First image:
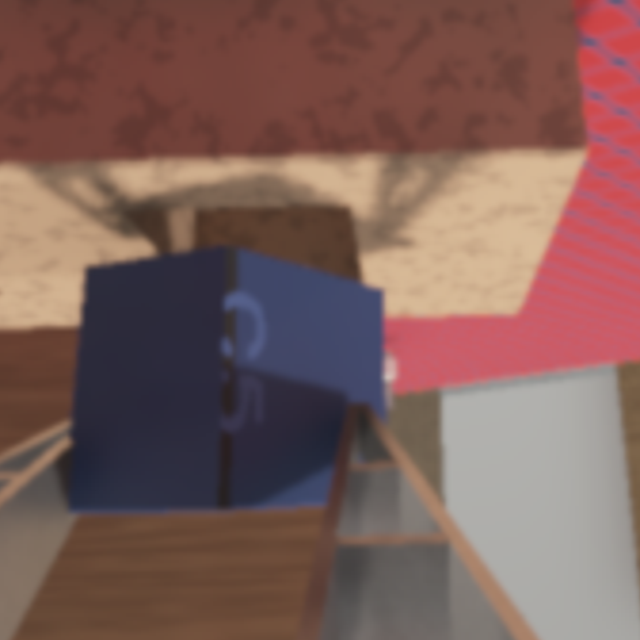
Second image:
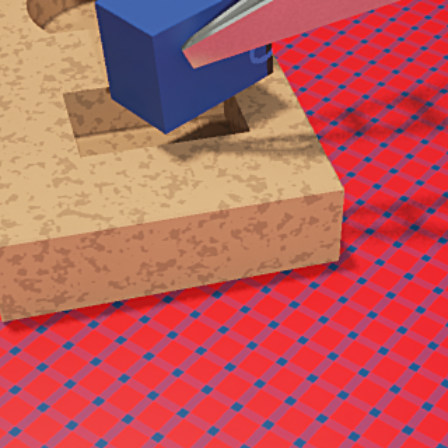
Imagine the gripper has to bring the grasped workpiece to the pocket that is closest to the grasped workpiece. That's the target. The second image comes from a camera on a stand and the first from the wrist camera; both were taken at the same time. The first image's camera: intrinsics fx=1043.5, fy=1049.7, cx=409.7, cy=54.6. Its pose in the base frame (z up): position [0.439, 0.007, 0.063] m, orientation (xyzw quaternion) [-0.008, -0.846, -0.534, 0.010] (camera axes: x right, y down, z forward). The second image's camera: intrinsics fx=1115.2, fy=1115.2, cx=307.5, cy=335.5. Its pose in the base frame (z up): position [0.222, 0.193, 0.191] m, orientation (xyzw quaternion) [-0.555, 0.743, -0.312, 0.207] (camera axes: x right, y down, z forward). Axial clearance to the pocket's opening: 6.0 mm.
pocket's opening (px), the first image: (259, 252)
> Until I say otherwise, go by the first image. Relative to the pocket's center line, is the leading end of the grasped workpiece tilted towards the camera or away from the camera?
towards
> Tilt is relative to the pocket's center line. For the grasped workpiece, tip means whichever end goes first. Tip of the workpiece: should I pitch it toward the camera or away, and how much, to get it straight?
Away, 3°
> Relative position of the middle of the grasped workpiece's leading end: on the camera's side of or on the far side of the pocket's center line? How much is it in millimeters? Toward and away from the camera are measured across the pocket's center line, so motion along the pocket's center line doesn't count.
10 mm to the camera's side
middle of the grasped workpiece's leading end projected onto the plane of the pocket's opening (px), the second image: (194, 106)
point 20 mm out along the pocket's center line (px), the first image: (254, 400)
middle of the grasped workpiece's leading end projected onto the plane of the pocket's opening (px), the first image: (247, 232)
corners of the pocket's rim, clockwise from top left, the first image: (121, 210), (350, 204), (364, 285), (189, 290)
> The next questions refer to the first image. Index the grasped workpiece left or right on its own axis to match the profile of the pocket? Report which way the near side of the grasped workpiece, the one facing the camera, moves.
right
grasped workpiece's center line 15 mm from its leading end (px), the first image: (241, 398)
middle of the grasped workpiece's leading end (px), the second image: (193, 86)
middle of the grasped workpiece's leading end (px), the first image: (245, 277)
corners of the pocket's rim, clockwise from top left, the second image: (62, 93), (223, 71), (250, 131), (80, 157)
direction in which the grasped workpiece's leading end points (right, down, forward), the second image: [0.02, 0.68, 0.73]
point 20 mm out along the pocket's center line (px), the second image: (150, 43)
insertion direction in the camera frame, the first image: [-0.03, -0.90, 0.43]
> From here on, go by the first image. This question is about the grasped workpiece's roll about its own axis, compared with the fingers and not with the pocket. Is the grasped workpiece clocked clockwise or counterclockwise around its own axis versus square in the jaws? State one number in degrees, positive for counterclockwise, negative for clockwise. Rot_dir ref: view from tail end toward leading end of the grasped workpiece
28
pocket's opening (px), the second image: (155, 112)
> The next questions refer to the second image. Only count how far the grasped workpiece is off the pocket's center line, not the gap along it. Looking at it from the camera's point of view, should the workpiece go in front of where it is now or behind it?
front
